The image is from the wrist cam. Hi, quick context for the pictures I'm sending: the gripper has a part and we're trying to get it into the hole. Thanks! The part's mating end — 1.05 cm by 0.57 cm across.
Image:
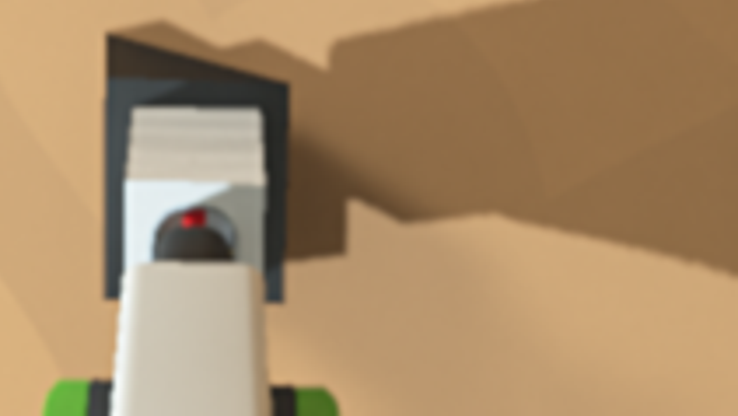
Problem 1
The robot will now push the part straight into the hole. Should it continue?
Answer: Yes. It's lined up and straight, so slide it straight in.
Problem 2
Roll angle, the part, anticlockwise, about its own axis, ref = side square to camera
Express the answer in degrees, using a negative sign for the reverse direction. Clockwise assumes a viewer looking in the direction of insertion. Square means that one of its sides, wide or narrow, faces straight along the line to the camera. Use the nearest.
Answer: 0
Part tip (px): [193, 285]
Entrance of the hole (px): [193, 273]
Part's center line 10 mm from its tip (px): [192, 374]
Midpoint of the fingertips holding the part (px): [192, 407]
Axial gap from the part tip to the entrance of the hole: 1.9 mm
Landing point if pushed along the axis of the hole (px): [194, 270]
